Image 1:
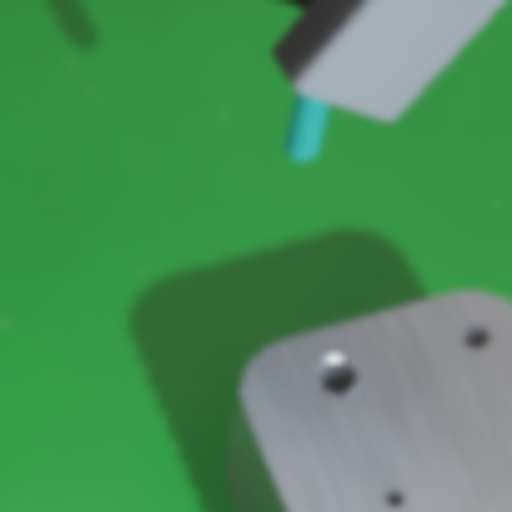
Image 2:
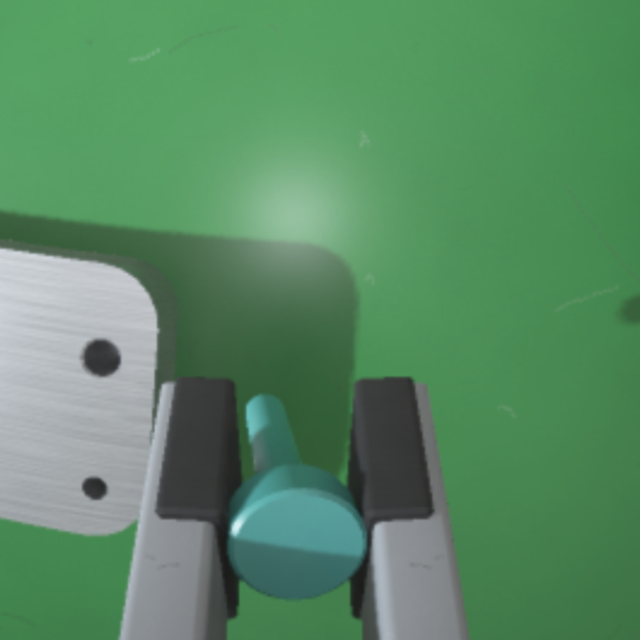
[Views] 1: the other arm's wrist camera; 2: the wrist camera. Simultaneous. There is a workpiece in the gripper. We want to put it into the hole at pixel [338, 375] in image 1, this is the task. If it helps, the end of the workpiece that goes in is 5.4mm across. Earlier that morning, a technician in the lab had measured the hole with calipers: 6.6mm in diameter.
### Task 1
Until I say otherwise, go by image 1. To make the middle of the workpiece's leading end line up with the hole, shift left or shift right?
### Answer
Right
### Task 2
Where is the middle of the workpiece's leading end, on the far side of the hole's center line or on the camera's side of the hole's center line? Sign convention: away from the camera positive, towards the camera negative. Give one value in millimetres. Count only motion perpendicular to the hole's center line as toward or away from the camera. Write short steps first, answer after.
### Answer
Image 1: tip at (300, 151), hole at (338, 375)
Image 2: tip at (264, 410), hole at (101, 358)
Let g be the gap along the axis, d the offset away from image 1's camera, and s the offset to the right in image 1
s ≈ -14.9 mm
In image 1 it looks 31.6 mm out along the axis: 0.58 g + 0.81 d + 0.03 s = 31.6
In image 2 it looks 19.6 mm across the axis (down is positive): 0.96 d + 0.26 s = 19.6
Solving: g = 21.1 mm, d = 24.5 mm
Answer: 24.5
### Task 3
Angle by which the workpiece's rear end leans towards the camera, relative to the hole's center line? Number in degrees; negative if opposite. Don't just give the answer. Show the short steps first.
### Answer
If it were straight, the workpiece would be seen about 42° from end-on
It's seen about 50° from end-on
Its rear end leans 50 - 42 = 8° away from the camera, so its tip points towards the camera
Answer: -8
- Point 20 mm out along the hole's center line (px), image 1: (361, 300)
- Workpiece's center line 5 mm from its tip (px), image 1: (306, 125)
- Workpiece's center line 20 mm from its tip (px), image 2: (277, 463)
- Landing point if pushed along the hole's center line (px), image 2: (269, 380)
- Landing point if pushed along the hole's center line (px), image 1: (281, 238)
